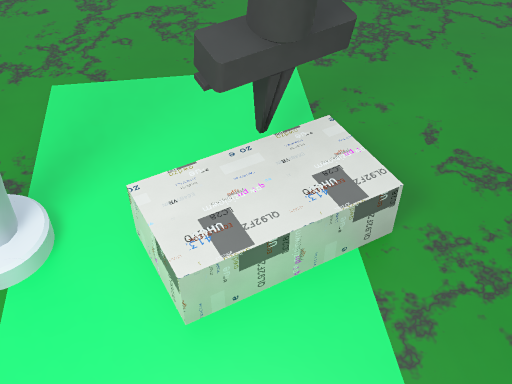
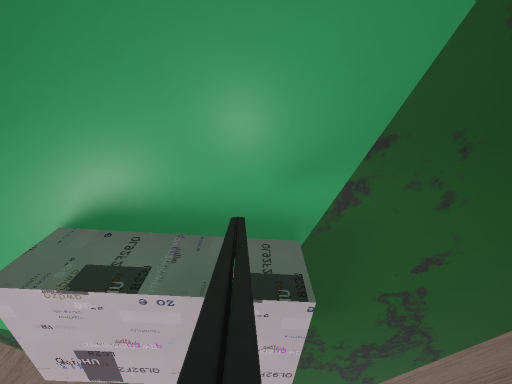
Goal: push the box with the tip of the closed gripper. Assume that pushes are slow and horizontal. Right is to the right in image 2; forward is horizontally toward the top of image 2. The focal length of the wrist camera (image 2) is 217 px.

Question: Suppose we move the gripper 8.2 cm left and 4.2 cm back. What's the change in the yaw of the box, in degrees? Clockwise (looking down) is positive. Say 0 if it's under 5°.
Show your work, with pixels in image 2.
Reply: The push goes from [238, 220] to [119, 272].
In image 2, it goes mostly left.
The center of mass is at [175, 308]. Projected to the push's height, it's at [174, 312].
The push's line passes above the center of mass.
Pushing left, above the center of mass, turns it counterclockwise.
Answer: -13

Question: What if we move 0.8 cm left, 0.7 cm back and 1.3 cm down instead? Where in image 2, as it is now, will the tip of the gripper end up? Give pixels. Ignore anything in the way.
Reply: [227, 217]

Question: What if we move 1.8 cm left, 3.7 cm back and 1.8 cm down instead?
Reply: [217, 247]

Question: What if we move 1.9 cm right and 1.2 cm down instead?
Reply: [268, 209]

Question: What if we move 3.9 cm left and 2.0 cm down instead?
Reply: [182, 203]

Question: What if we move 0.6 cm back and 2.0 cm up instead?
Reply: [235, 252]
